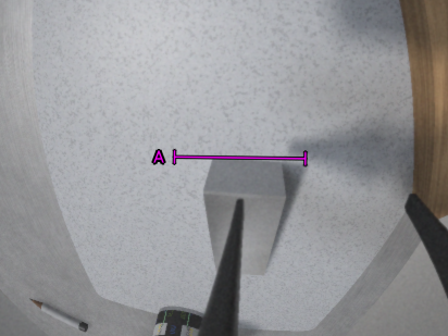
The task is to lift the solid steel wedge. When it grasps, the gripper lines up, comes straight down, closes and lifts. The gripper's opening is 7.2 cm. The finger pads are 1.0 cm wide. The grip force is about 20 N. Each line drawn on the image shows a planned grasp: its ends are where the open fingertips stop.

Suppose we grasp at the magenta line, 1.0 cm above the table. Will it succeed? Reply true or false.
false
